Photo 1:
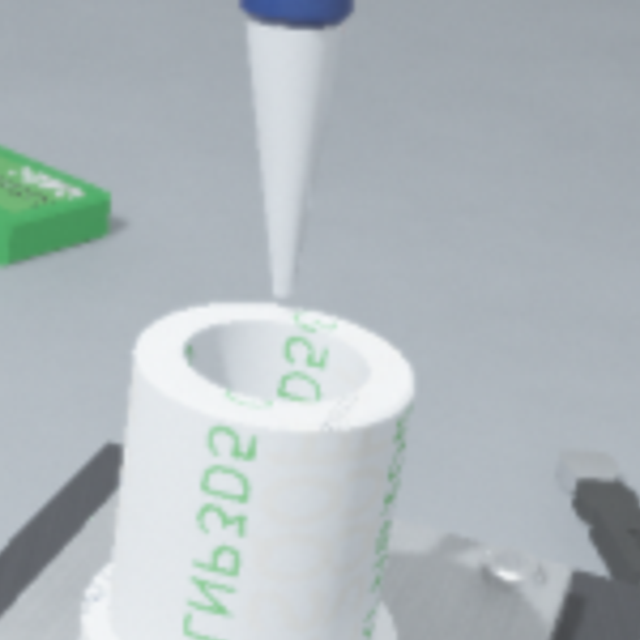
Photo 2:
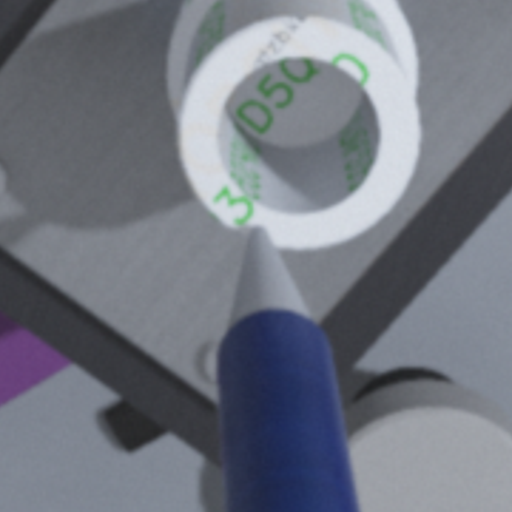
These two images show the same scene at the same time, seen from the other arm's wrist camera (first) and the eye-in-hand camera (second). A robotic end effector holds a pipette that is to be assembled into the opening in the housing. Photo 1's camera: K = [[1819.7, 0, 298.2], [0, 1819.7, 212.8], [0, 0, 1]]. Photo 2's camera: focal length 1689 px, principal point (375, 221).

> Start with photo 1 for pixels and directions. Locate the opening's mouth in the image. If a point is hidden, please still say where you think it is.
(276, 359)

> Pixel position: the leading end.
(283, 294)

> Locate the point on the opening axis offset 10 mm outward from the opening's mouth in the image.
(292, 241)

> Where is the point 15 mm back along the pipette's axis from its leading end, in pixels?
(291, 118)

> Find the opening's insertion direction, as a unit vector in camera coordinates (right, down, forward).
[-0.13, 0.93, 0.34]

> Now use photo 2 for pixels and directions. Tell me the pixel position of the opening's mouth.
(299, 136)

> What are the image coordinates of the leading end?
(258, 232)

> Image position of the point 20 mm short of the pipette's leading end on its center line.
(271, 336)

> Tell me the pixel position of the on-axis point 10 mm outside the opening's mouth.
(302, 168)

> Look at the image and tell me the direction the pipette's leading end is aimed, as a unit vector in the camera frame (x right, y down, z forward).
[-0.11, -0.42, 0.90]

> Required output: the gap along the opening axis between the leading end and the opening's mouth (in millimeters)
2

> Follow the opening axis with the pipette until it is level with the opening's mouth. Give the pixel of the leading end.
(258, 226)

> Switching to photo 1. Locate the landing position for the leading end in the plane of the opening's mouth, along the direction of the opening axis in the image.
(281, 312)

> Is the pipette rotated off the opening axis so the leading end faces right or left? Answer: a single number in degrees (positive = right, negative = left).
+5

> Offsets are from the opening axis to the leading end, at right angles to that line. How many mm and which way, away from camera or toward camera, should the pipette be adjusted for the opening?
9 mm toward the camera.

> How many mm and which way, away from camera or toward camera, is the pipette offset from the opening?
9 mm away from the camera.

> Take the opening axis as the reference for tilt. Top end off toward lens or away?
away

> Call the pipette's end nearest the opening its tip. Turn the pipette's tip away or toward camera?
away

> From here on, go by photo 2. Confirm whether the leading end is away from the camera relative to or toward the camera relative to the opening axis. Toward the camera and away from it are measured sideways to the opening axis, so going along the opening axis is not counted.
away

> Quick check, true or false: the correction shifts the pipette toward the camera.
True
